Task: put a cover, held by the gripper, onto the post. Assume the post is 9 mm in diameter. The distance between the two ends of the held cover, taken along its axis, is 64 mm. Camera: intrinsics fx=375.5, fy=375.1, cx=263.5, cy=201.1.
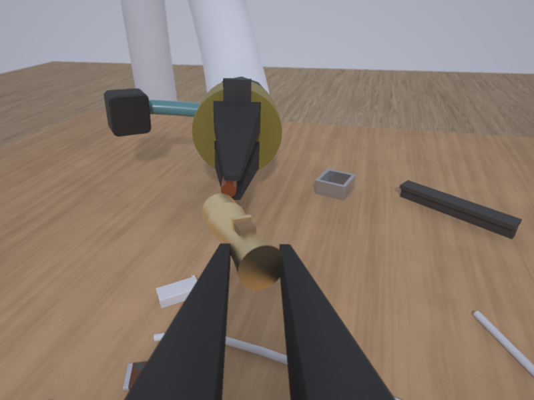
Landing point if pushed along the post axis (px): (221, 195)

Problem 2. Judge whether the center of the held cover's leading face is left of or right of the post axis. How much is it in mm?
Left, 4 mm

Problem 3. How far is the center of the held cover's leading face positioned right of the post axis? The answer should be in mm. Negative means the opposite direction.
-4
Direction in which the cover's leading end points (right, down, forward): [-0.37, -0.34, 0.86]
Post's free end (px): (228, 190)
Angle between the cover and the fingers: 20.6°

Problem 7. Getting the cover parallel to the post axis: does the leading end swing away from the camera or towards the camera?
Towards

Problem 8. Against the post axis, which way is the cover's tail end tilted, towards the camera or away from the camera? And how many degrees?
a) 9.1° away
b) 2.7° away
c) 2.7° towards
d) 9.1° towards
d
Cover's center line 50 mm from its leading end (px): (250, 252)
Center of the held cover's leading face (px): (219, 210)

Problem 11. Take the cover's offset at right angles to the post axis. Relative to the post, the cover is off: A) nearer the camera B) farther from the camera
B

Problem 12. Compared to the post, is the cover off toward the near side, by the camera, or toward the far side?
Toward the far side, 3 mm.
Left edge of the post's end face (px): (220, 189)
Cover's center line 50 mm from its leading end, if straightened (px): (210, 266)

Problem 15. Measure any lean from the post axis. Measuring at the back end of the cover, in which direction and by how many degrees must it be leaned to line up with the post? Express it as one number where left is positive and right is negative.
+18.6°

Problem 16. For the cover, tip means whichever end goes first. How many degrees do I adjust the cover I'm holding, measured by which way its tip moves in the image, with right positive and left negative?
18.6°
